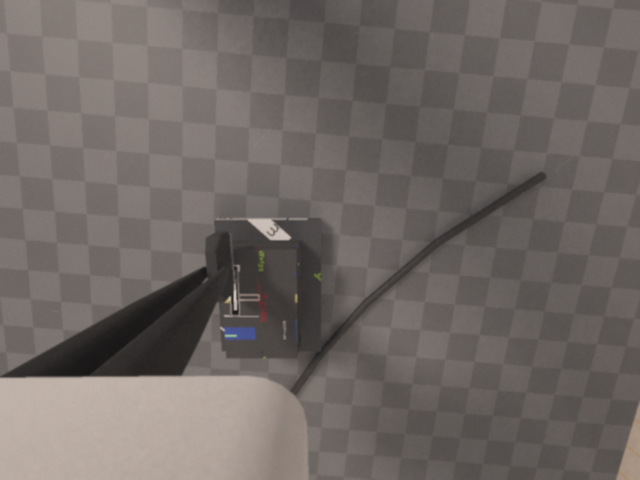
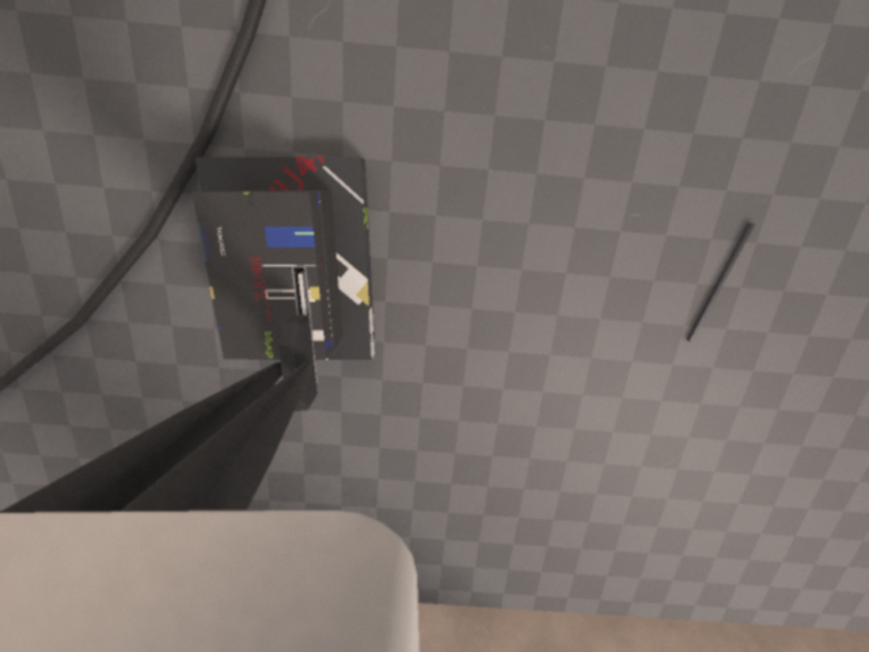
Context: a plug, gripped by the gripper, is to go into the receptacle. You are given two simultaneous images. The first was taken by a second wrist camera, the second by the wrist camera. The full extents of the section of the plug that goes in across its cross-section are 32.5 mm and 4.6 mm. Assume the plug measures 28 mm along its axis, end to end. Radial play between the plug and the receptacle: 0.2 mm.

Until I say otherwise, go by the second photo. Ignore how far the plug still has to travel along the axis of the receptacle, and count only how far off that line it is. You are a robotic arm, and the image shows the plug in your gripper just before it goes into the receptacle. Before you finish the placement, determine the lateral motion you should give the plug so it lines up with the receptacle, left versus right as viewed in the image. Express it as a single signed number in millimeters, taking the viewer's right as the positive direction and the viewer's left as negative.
-1.2 mm

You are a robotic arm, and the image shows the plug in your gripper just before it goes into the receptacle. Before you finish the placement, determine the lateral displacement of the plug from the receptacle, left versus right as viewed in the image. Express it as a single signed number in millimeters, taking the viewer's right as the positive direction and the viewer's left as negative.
+1.2 mm

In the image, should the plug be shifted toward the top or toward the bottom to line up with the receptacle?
Toward the top

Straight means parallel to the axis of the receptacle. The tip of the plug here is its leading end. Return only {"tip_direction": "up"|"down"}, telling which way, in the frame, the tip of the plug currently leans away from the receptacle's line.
{"tip_direction": "down"}
